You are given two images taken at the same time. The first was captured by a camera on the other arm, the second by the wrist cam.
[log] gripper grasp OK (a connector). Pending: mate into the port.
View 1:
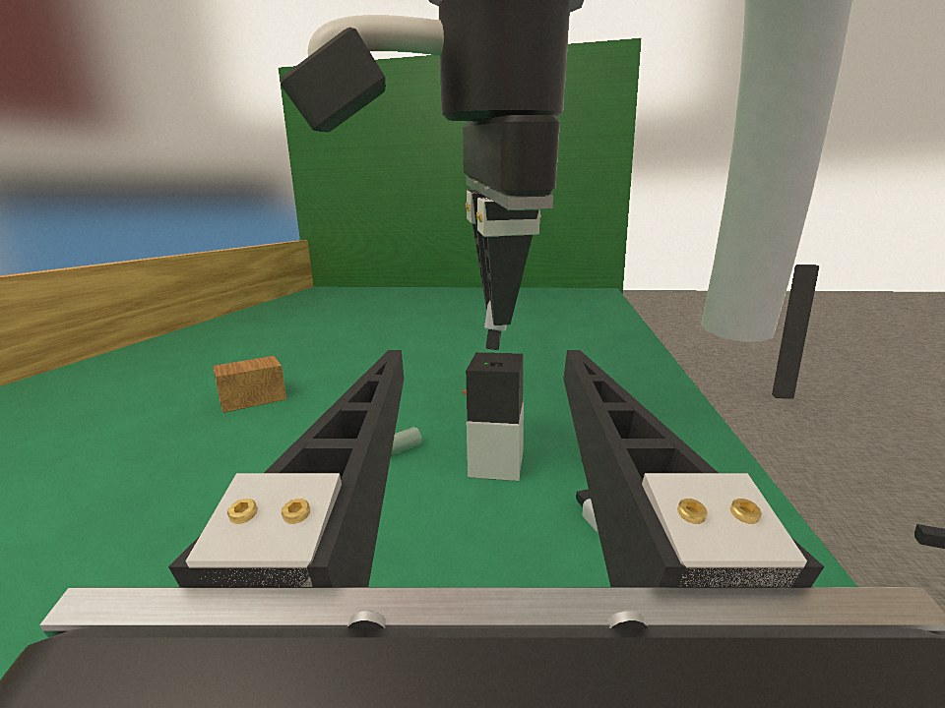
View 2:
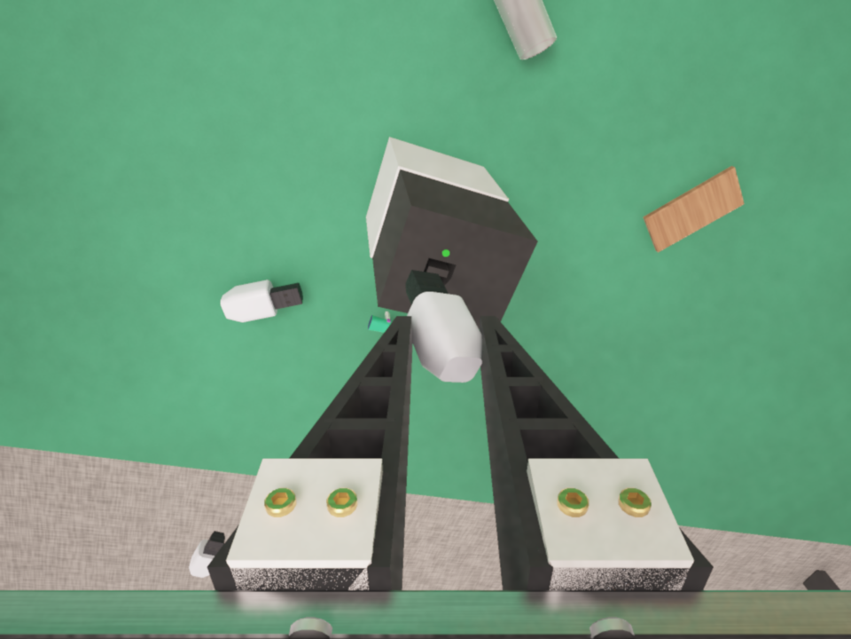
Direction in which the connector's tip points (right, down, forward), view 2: [-0.30, -0.66, 0.69]

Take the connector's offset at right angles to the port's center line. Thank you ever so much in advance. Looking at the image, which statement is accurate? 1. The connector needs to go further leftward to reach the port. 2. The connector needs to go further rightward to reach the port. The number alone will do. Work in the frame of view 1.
2

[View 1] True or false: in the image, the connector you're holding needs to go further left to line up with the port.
False
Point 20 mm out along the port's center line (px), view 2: (449, 307)
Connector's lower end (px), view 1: (492, 349)

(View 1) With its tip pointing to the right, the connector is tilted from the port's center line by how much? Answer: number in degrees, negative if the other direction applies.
-8.8

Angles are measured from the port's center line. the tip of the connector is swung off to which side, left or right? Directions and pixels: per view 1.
left
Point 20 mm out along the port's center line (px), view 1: (496, 333)
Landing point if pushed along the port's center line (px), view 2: (414, 261)
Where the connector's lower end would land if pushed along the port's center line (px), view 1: (492, 368)
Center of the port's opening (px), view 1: (496, 364)
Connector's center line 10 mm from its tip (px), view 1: (494, 332)

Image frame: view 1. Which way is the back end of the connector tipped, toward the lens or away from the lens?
Away from the lens
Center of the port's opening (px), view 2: (438, 273)

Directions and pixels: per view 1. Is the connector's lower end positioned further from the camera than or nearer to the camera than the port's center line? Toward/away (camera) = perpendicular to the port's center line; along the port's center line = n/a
Nearer

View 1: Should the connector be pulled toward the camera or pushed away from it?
pushed
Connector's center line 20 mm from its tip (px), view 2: (443, 332)
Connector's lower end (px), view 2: (419, 282)

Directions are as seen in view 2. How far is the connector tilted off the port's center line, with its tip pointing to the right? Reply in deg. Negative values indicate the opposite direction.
-6.6

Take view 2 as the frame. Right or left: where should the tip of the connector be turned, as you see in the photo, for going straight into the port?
right

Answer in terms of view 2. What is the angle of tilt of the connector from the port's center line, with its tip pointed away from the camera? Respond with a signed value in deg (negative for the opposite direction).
-13.3

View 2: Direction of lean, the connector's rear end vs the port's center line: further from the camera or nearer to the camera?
Further
